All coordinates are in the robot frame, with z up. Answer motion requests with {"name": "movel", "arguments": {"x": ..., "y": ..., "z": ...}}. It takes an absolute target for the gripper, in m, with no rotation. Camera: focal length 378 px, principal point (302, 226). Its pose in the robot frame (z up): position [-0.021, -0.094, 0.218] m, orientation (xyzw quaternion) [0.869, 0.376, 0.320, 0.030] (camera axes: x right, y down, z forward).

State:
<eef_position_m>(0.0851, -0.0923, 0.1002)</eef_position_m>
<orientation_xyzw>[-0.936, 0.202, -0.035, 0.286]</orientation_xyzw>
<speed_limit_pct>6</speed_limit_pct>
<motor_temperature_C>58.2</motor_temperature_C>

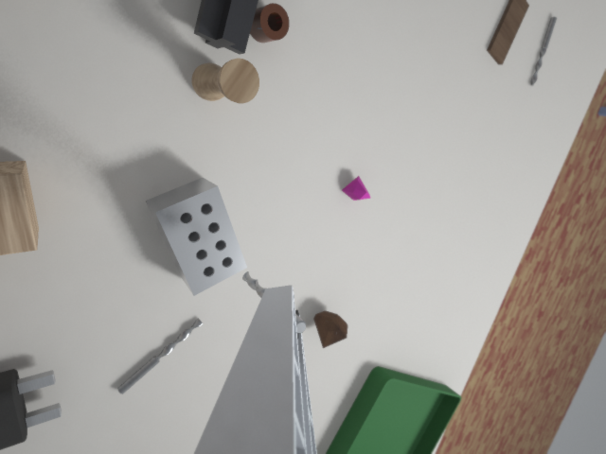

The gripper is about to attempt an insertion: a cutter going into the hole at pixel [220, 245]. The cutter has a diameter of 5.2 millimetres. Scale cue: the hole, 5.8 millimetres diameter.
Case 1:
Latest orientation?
[-0.936, 0.202, -0.035, 0.286]

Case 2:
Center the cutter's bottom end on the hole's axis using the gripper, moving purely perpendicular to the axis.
{"name": "movel", "arguments": {"x": 0.0801, "y": -0.0897, "z": 0.1002}}
